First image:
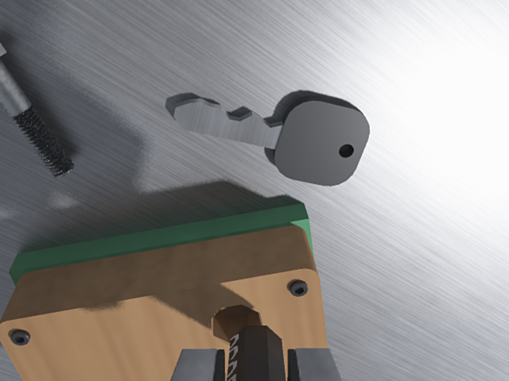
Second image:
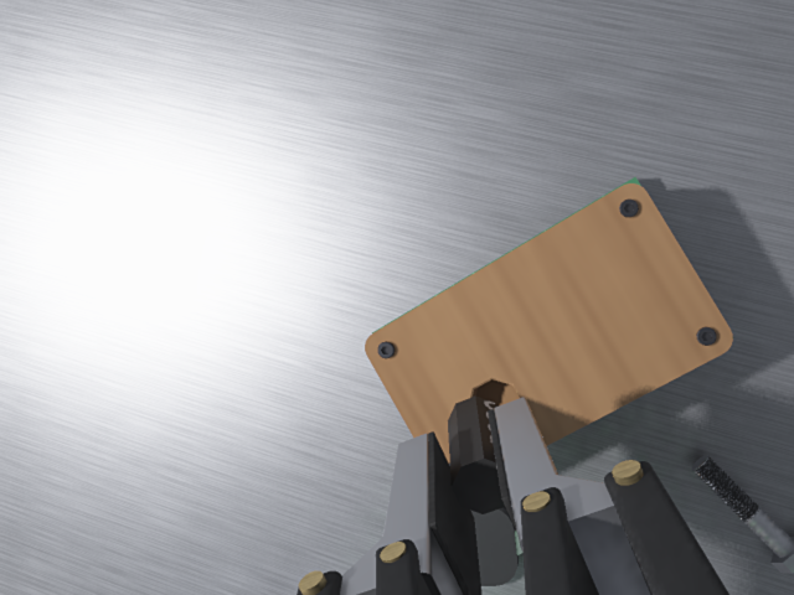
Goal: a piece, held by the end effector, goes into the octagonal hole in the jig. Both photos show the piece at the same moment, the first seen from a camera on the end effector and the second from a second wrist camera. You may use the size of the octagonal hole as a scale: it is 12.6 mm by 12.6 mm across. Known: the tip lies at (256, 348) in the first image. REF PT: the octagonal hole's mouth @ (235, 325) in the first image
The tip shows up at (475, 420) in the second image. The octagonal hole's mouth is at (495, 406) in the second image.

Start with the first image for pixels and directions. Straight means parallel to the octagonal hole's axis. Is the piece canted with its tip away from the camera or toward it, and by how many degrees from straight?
Tip away from the camera, 19°
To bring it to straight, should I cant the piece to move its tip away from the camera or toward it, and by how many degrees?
Tip toward the camera, 19°
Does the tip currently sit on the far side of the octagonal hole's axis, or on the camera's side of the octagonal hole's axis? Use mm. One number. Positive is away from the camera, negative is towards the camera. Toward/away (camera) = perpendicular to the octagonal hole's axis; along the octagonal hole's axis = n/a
-0.2
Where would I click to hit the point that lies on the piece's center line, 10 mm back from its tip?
(256, 371)
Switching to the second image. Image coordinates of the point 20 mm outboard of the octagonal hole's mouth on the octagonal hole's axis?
(485, 422)
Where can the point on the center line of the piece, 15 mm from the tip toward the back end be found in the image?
(479, 451)
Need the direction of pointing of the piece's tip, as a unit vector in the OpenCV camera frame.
[0.03, -0.32, 0.95]
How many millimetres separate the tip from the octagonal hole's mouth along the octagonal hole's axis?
8.7 mm
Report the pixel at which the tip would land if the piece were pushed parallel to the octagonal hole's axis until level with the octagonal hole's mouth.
(479, 413)
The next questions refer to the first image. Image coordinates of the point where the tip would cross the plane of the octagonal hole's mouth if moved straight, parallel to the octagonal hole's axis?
(253, 323)
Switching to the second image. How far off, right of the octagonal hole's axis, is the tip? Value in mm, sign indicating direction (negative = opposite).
-3.9
